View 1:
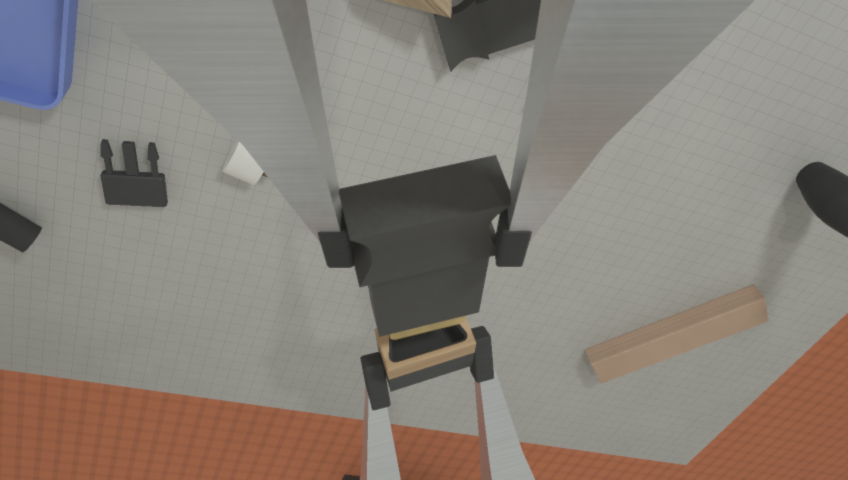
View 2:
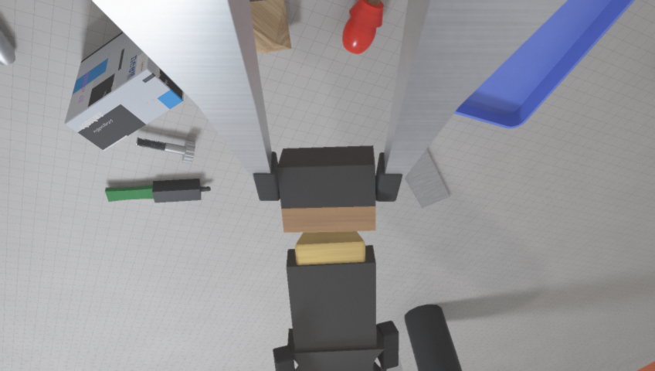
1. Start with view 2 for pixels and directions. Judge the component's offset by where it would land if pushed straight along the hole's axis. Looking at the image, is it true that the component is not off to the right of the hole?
Yes
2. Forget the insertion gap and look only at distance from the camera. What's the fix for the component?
Move it toward the camera.
